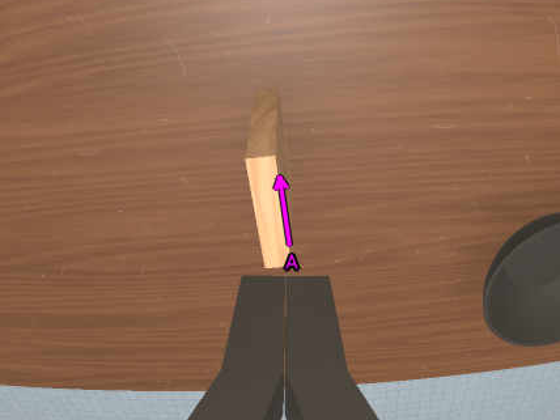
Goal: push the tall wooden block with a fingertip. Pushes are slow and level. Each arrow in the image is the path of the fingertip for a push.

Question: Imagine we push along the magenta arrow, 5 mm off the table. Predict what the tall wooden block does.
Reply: It slides along with almost no turn.
